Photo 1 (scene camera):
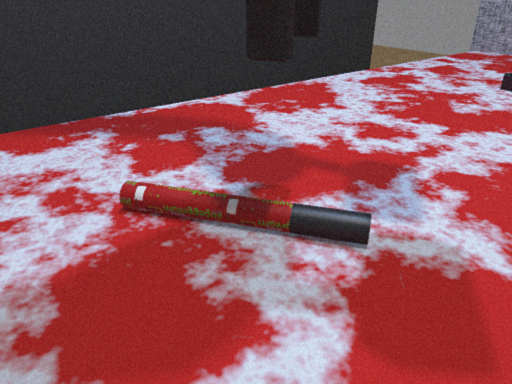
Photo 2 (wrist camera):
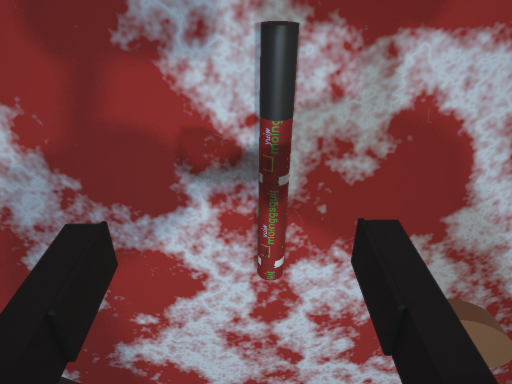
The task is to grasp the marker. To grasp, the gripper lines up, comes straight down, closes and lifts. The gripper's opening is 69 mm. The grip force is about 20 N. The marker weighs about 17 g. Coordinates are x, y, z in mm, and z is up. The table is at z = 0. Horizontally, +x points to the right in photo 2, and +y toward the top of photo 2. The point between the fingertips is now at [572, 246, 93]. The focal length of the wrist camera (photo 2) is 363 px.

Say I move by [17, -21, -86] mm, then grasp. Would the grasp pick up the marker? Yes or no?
Yes
